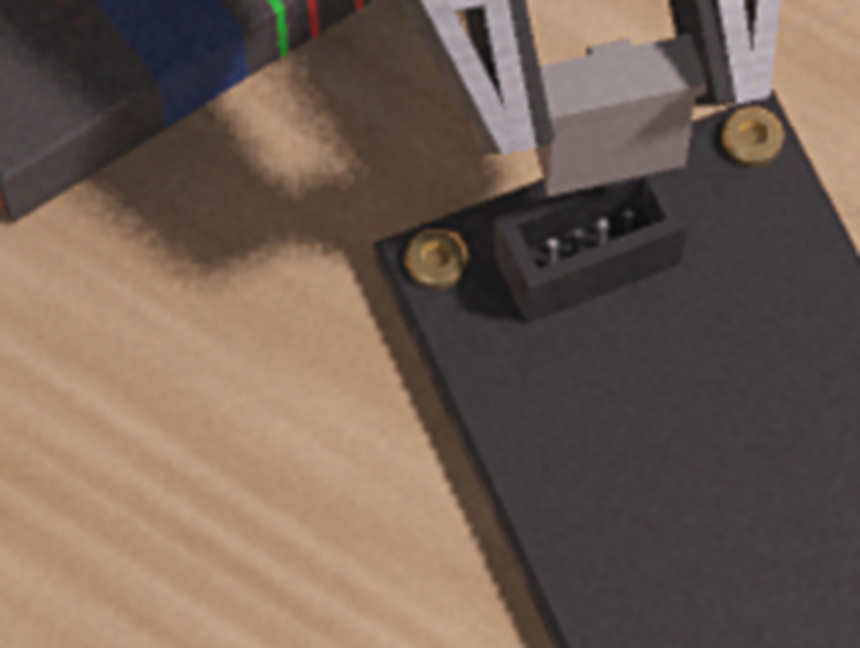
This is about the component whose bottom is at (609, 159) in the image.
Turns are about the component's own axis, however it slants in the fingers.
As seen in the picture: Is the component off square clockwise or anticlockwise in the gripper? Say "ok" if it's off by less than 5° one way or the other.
ok
